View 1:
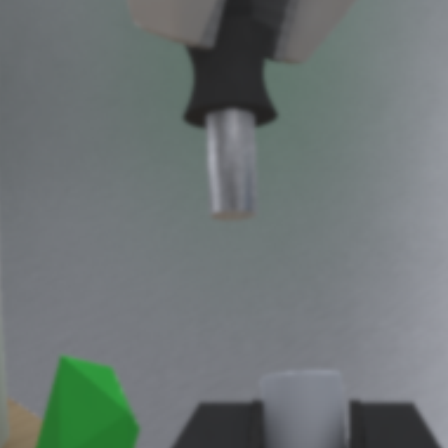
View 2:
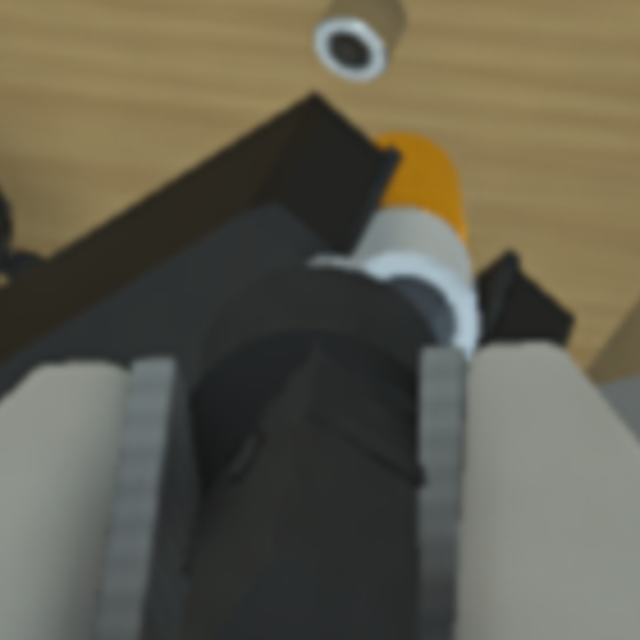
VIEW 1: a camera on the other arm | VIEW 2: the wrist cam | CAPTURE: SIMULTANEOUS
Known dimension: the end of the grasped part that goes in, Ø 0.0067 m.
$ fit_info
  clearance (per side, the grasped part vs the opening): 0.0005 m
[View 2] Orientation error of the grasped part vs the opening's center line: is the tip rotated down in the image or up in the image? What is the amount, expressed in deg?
1.0° up
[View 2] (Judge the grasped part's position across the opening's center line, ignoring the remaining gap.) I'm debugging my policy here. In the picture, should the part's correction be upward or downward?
Downward
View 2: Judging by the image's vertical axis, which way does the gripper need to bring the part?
Down
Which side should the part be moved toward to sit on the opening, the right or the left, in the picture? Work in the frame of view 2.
right
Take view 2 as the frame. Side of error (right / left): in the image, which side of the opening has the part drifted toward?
Left
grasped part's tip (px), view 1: (233, 215)
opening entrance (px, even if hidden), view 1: (301, 374)
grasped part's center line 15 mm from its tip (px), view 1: (230, 110)
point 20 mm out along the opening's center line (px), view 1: (293, 225)
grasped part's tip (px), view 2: (332, 309)
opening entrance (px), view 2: (403, 326)
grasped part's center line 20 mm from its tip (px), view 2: (319, 417)
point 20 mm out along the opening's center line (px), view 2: (404, 411)
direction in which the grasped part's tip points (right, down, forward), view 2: [-0.15, -0.40, 0.91]
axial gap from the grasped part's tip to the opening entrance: 22.5 mm
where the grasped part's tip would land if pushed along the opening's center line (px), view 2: (341, 225)
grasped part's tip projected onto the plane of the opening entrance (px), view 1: (240, 379)
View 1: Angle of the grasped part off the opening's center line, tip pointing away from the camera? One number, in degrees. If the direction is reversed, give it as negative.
1.0
